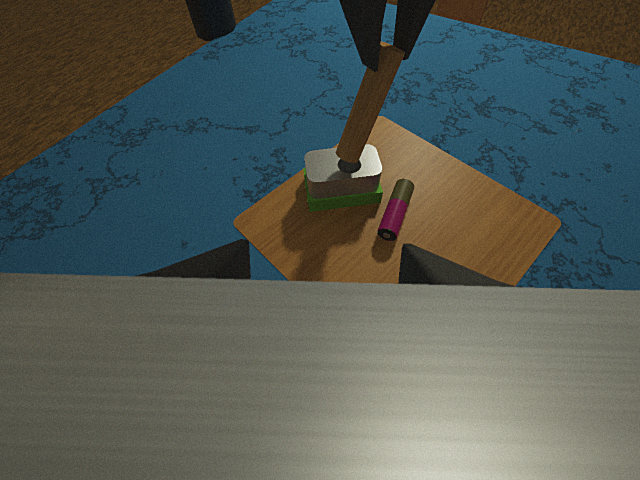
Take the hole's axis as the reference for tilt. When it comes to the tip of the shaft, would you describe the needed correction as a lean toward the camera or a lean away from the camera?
Away
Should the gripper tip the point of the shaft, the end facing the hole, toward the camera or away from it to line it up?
Away from it
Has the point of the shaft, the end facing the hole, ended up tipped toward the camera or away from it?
Toward the camera
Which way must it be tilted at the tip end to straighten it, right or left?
right
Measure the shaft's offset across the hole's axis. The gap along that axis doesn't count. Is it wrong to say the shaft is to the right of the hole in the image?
Yes
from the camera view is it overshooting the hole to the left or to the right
to the left
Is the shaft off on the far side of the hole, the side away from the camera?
No
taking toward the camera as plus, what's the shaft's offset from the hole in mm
+4.0 mm
